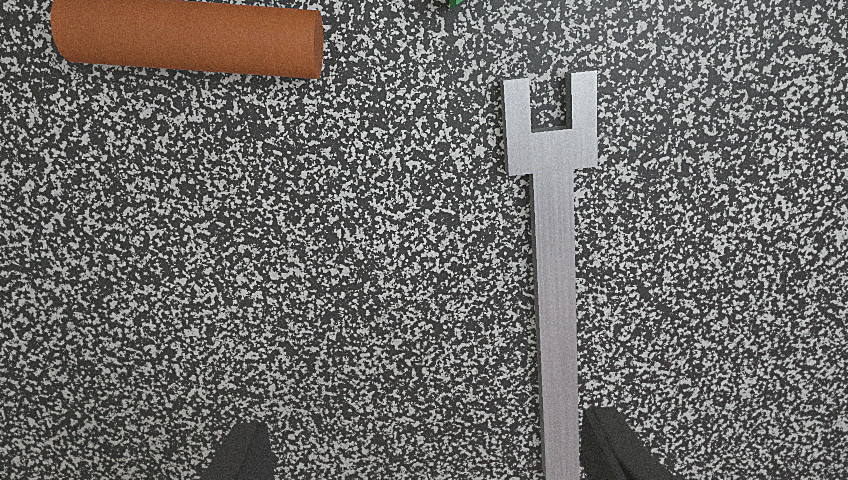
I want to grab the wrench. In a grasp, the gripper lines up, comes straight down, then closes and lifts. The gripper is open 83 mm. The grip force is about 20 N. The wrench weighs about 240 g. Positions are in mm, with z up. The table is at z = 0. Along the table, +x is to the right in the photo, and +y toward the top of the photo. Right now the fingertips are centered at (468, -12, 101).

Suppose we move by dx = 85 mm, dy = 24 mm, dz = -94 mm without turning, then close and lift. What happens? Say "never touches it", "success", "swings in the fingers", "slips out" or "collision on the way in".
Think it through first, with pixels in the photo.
Open fingertips: (525, 245) and (726, 236)
Their height above the table: 7 mm
Way in: clear.
The fingers overlap it by 3 mm from their tips.
Width at the pads: 18 mm
Once gripped, the pads press on it head-on.
Weight: about 240 g
Center of mass: (554, 282), 18 mm horizontally from the middle of where it's gripped
The pads can hold that.
Answer: success

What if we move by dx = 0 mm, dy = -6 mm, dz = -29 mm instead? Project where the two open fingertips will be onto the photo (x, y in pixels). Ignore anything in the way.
(293, 403) and (553, 391)

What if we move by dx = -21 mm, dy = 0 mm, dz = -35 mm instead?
(229, 377) and (485, 366)
